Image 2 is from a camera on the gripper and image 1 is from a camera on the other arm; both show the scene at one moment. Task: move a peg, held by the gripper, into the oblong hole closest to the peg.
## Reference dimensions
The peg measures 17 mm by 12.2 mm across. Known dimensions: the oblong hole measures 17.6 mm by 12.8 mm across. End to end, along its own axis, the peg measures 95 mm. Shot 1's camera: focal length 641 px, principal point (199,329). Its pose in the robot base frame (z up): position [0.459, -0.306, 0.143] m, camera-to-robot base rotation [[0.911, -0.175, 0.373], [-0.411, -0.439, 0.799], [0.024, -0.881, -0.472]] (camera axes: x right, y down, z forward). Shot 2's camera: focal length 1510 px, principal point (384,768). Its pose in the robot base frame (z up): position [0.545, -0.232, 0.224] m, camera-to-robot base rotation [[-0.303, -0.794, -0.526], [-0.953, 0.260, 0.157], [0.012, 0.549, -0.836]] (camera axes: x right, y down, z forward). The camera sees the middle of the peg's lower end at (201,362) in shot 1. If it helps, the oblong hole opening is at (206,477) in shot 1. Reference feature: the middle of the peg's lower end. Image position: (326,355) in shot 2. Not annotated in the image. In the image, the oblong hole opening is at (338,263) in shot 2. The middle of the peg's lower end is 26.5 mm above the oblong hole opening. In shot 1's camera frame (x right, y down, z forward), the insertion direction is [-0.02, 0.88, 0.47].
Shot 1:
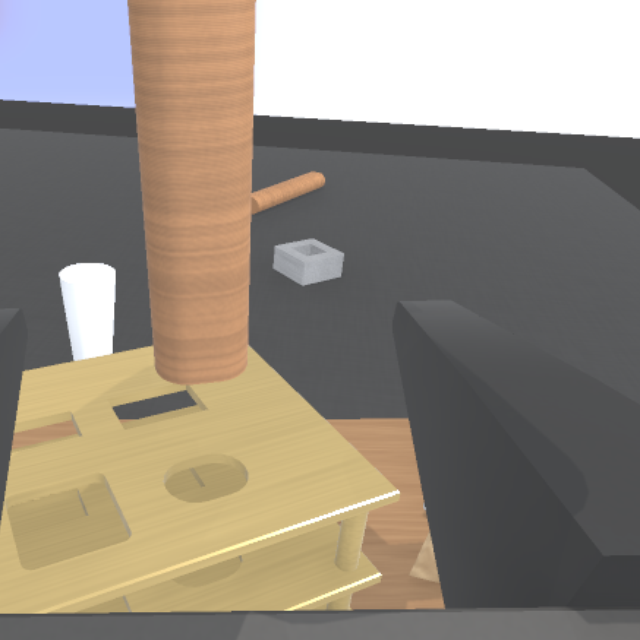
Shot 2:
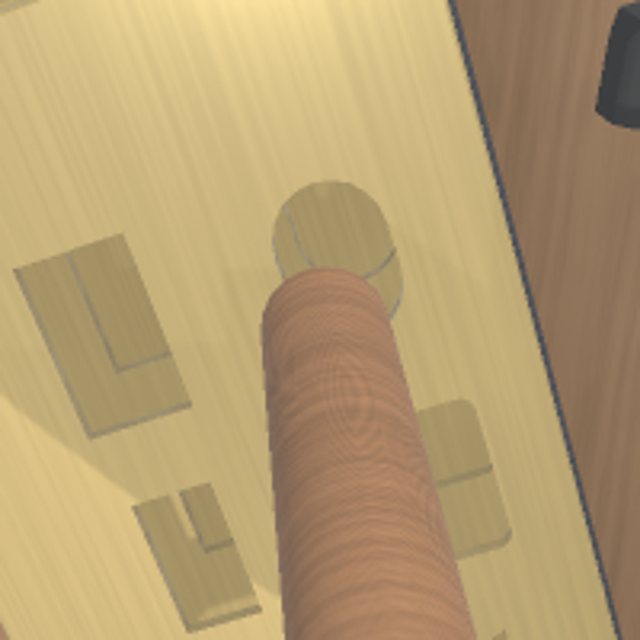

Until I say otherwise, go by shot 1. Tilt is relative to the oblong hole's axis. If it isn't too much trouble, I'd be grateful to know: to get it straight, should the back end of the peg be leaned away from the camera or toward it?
Away
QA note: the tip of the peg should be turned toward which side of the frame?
Left
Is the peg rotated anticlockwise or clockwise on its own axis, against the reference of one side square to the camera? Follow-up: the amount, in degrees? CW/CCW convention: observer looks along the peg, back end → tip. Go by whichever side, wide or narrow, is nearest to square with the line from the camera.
7° anticlockwise
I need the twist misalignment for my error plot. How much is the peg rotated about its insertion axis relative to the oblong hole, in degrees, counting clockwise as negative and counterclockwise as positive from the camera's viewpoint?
-16°
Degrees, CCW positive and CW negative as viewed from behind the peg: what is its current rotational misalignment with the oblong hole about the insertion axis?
-16°
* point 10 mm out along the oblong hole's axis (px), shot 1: (207,437)
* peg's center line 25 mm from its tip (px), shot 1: (198,238)
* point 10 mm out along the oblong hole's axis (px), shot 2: (337,289)
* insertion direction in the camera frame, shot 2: [-0.01, -0.55, 0.84]
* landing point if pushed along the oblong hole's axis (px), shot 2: (331,278)
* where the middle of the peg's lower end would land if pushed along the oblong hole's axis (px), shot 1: (197,474)
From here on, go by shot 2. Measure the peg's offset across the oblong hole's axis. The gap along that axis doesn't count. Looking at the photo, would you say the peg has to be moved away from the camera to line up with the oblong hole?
No
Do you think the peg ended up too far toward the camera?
No
